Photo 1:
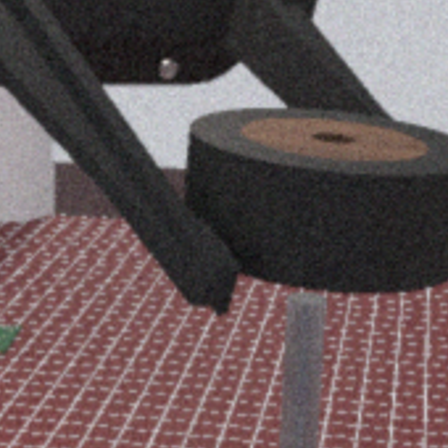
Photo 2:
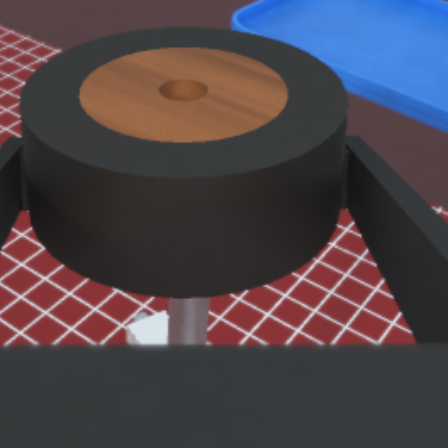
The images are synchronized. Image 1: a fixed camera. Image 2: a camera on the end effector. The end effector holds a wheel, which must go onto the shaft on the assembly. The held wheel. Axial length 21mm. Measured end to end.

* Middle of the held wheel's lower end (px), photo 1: (318,248)
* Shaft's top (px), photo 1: (306,298)
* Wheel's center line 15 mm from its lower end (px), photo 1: (329,170)
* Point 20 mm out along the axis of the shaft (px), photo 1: (312,194)
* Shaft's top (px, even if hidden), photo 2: (193,243)
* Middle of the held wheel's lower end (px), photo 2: (184,199)
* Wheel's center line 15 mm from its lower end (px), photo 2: (183,122)
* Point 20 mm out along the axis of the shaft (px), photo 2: (199,148)
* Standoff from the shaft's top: 10 mm
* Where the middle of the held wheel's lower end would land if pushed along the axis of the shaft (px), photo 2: (181,243)
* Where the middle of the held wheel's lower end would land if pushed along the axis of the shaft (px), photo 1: (316,296)
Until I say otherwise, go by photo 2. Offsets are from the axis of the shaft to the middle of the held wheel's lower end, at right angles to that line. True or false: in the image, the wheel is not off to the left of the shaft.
False
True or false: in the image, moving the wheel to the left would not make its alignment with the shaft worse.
False
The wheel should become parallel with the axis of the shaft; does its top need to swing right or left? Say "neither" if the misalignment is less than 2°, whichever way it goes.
Right
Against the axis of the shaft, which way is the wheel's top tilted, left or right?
Left
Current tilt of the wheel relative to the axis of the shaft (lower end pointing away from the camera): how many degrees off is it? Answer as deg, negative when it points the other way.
-3
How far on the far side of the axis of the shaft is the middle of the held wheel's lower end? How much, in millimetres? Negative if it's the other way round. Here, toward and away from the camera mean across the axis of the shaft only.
0
